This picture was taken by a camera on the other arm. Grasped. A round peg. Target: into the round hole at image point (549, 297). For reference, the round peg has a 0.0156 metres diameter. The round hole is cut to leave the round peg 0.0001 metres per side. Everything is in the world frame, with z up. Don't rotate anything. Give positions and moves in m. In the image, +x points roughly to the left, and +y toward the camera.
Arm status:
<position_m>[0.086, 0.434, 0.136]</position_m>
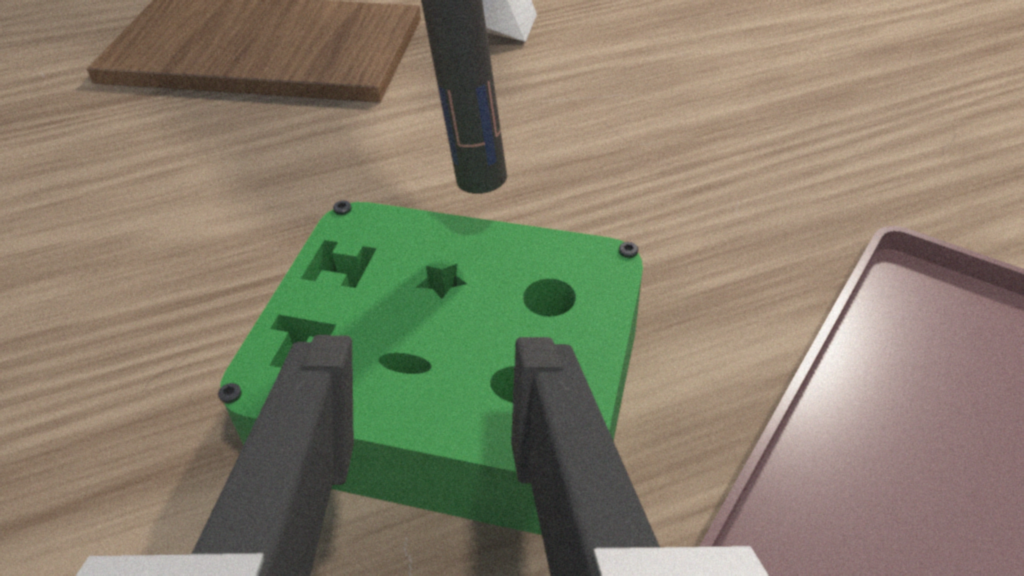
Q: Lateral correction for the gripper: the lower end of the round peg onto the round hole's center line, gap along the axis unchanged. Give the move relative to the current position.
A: [-0.014, 0.031, 0.000]
